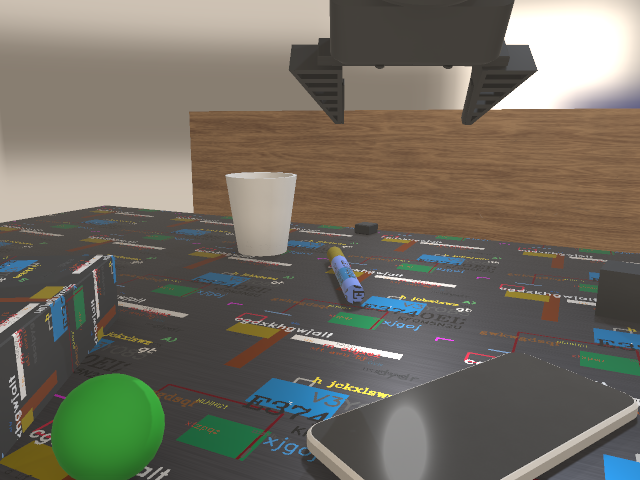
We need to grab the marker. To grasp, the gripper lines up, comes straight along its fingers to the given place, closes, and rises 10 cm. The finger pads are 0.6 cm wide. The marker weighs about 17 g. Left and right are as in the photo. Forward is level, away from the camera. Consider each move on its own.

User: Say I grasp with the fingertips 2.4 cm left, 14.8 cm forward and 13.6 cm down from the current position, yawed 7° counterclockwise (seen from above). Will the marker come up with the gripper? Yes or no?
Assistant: Yes

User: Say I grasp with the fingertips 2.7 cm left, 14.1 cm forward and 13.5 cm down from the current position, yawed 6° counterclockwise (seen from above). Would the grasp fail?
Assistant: No

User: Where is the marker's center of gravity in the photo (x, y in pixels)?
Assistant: [343, 271]
